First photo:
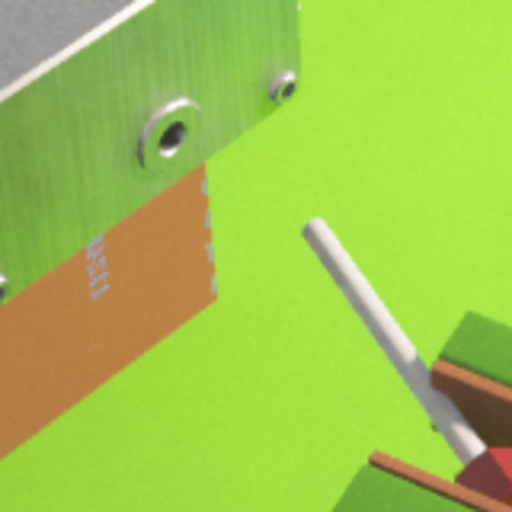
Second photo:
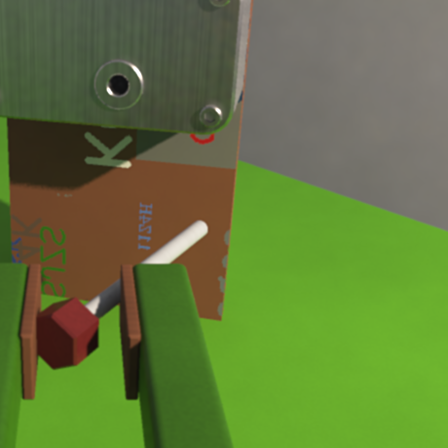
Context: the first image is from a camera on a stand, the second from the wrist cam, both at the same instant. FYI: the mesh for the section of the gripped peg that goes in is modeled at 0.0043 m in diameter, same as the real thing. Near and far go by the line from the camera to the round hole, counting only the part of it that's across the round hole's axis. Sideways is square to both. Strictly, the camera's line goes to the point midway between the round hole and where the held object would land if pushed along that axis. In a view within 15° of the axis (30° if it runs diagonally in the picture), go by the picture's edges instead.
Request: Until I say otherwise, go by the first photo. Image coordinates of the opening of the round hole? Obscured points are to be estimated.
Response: x=172, y=138
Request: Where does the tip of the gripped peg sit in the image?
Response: x=312, y=228
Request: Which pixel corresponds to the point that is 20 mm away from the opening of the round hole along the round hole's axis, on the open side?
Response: x=262, y=203
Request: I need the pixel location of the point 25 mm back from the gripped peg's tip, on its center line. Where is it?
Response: x=384, y=329
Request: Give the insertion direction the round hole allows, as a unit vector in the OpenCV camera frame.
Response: [-0.66, -0.42, 0.62]
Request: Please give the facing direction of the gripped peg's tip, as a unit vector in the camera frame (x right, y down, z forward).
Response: [-0.40, -0.54, 0.74]
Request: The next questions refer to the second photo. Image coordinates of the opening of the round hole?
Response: x=118, y=85
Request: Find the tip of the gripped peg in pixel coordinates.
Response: x=200, y=228
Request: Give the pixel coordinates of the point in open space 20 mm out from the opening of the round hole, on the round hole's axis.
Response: x=98, y=105
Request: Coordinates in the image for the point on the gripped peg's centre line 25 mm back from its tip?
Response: x=153, y=264
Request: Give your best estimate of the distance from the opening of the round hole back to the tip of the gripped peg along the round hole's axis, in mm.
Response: 5 mm
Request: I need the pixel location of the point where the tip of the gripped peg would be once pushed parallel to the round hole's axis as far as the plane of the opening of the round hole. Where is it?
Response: x=202, y=221
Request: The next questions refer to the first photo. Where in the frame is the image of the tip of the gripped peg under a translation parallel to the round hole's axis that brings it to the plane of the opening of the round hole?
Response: x=293, y=215
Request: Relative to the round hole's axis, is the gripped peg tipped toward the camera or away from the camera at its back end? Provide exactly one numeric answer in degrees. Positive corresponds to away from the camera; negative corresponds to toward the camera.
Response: -10
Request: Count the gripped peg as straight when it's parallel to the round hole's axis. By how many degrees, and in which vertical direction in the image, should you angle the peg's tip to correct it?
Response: 15° down
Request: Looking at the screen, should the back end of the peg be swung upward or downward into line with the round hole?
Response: upward
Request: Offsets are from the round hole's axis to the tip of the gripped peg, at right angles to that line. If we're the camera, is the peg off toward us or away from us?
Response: away from us
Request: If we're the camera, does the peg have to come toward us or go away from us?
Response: toward us
